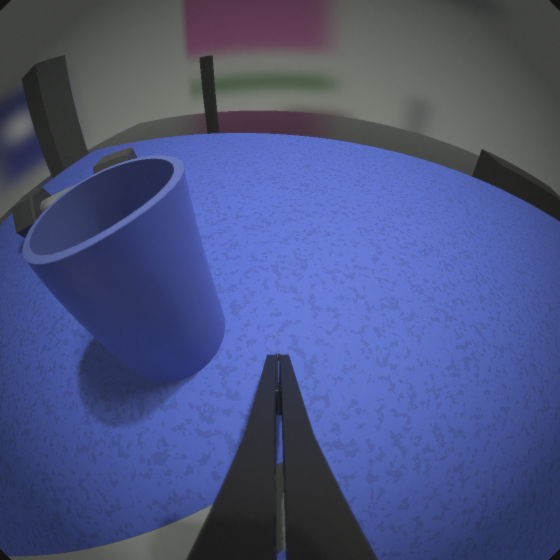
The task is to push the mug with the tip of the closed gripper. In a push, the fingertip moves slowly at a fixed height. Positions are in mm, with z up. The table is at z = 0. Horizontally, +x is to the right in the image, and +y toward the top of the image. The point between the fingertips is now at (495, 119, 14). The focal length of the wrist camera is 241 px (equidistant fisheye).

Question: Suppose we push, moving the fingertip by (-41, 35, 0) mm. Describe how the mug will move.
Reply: It slides, and turns counterclockwise by about 10° (seen from above).

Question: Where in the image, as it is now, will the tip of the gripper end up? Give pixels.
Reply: (203, 302)

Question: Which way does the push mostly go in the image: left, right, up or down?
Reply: left

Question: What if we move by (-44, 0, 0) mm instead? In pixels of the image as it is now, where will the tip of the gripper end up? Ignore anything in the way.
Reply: (185, 360)

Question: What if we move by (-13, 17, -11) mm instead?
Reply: (253, 343)

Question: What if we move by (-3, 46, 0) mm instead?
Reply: (273, 287)
